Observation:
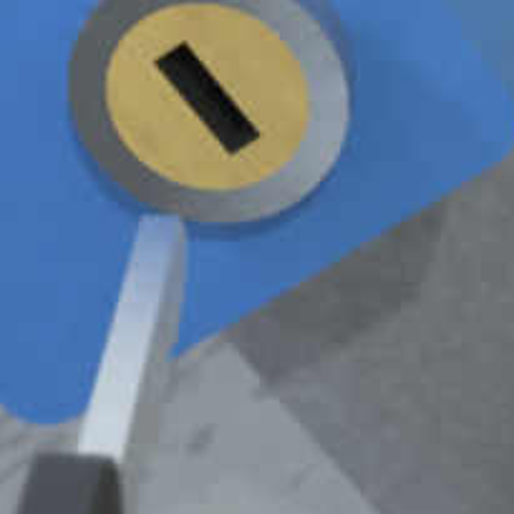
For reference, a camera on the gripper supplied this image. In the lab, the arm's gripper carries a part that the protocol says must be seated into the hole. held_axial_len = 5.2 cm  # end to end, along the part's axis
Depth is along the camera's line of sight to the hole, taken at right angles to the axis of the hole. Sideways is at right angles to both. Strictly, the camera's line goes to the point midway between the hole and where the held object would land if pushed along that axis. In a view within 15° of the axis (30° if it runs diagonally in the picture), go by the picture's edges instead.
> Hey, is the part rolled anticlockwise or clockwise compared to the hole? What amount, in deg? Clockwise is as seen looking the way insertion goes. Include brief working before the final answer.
Across its tip, its midline runs from x=150, y=251 to x=187, y=252
Matched to the hole, that would run from x=154, y=261 to x=183, y=242
So it's rolled about 38° clockwise
=> 38° clockwise
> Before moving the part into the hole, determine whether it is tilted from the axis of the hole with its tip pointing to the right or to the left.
left
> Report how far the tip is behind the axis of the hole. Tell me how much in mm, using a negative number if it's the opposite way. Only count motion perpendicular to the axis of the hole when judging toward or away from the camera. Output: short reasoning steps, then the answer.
Tip at x=168, y=252, hole at x=207, y=98
Gap along the axis ≈ 19.7 mm
Pushed straight in, it lands at x=217, y=111
Its miss has a component of 8.3 px away from the viewer
Scale that way ≈ 13.0 px/mm
Offset = 8.3 / 13.0 = 0.6 mm
=> +0.6
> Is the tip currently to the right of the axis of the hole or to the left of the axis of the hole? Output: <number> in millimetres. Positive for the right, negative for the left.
+0.9
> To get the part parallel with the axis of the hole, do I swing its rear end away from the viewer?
yes
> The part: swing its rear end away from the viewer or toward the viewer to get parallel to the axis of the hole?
away
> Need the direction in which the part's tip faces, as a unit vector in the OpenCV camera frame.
[-0.01, -0.53, 0.85]
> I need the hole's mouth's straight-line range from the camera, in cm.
16.4 cm
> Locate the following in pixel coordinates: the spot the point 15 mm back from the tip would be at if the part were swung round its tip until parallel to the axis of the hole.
x=124, y=382
